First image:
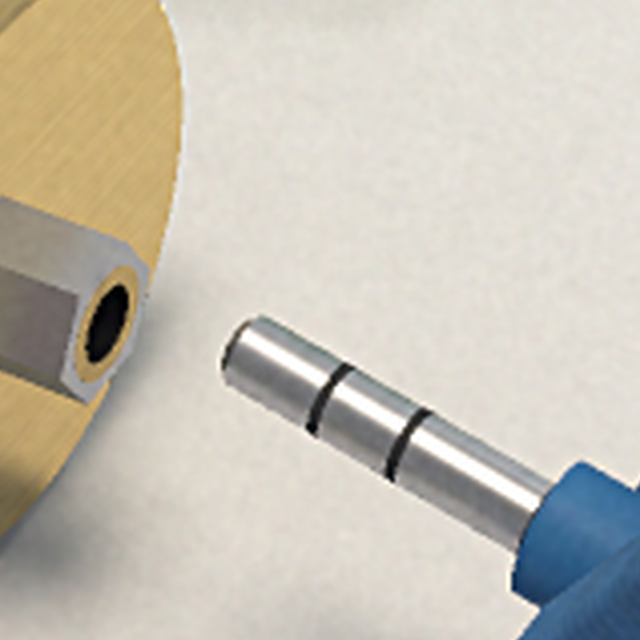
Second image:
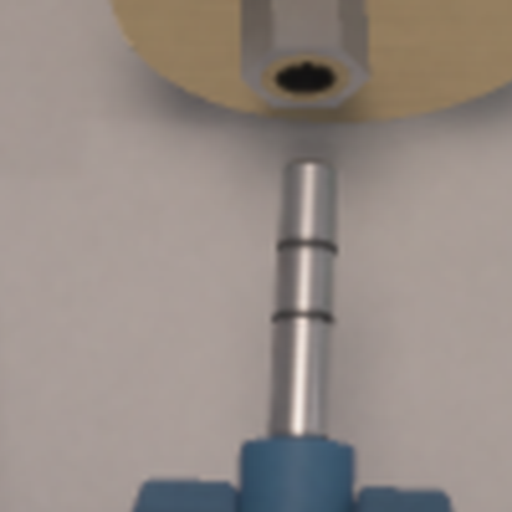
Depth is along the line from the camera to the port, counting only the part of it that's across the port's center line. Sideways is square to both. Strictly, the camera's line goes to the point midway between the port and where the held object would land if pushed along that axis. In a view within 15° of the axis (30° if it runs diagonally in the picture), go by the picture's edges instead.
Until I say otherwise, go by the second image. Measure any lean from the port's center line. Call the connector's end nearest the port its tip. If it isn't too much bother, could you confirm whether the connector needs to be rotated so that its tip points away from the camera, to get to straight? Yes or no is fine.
Yes
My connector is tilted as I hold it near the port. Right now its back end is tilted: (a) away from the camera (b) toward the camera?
a
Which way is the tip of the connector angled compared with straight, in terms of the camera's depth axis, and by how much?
Toward the camera, 8.9°
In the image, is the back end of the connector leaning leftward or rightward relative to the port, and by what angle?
Leftward, 4.2°
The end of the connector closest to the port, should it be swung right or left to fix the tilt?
It should be swung left.
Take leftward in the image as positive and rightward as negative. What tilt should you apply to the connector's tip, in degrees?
4.2°
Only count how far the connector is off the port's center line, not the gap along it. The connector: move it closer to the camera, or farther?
Farther
